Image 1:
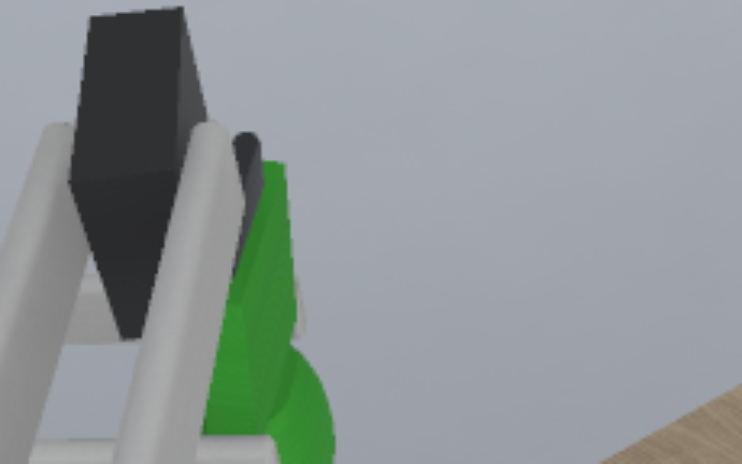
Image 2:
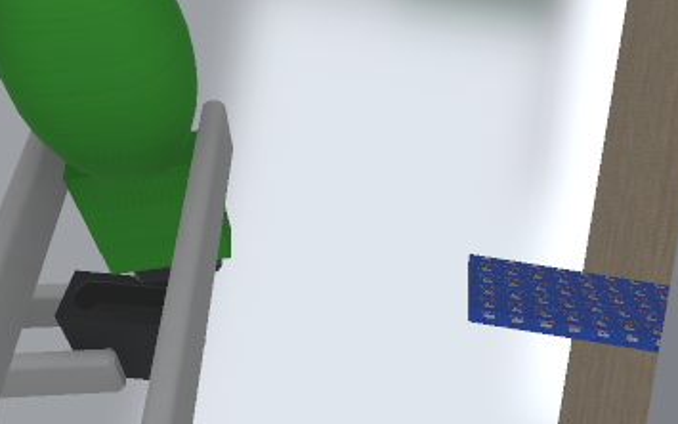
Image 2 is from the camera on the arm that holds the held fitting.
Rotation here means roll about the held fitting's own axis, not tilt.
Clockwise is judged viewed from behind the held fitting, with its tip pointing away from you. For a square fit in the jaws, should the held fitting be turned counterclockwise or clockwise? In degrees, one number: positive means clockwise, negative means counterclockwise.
6
